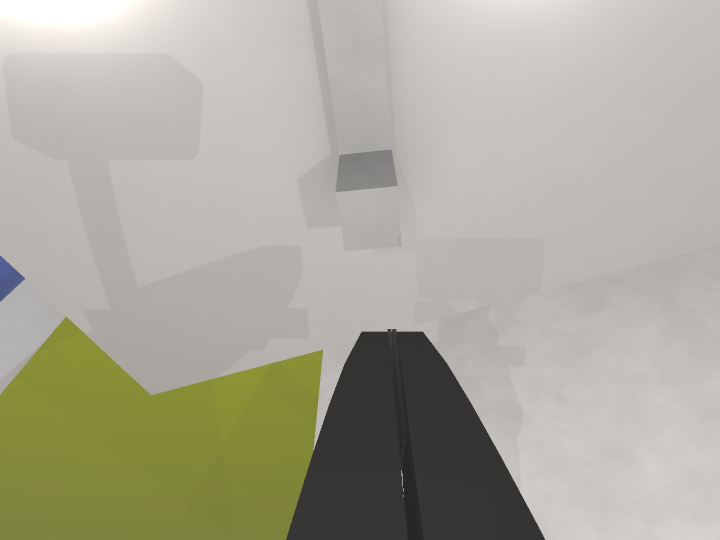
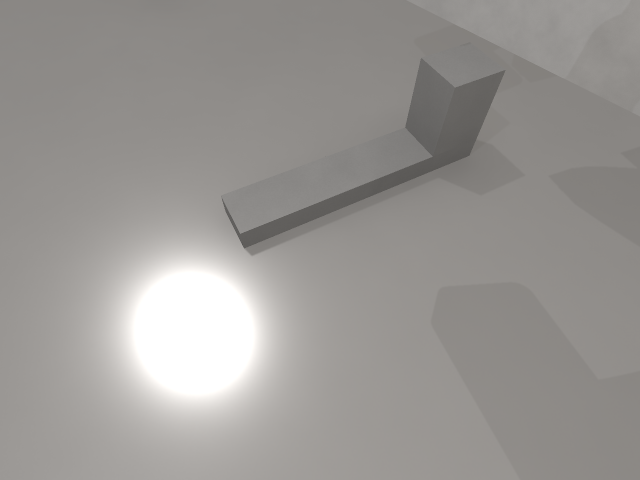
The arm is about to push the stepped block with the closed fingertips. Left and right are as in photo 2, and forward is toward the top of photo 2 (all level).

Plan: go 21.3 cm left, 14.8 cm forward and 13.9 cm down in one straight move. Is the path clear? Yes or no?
No
